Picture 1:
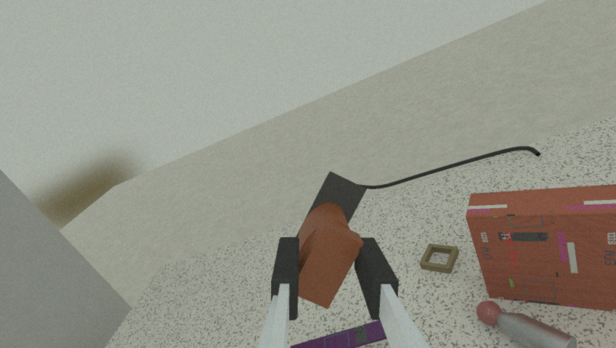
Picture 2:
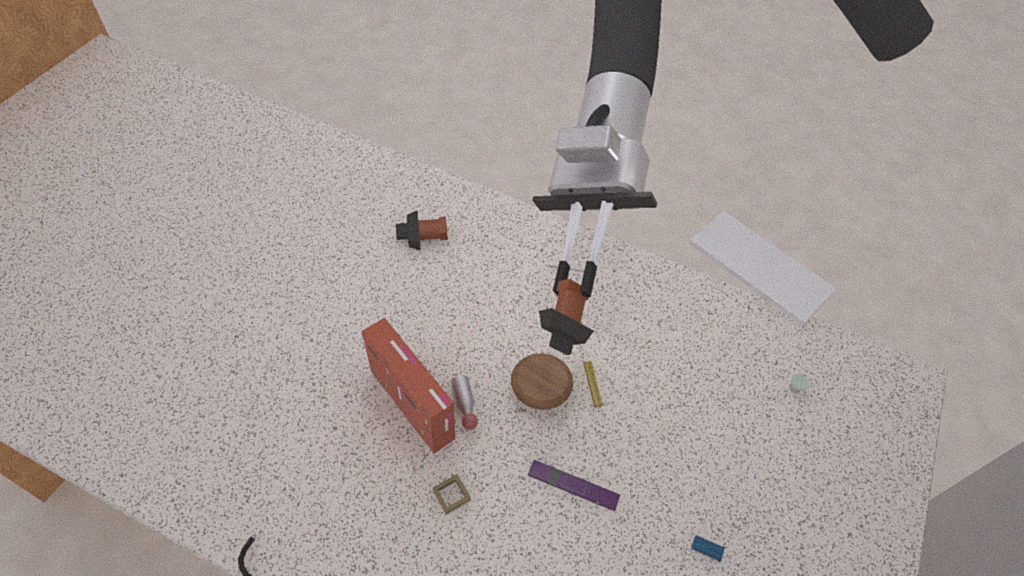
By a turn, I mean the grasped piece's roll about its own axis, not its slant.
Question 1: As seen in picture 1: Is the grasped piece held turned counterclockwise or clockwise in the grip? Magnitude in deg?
clockwise, 26°
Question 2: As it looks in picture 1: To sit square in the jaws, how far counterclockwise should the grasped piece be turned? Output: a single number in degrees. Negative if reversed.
26
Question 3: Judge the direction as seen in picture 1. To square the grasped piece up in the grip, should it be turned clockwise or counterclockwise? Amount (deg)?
counterclockwise, 26°
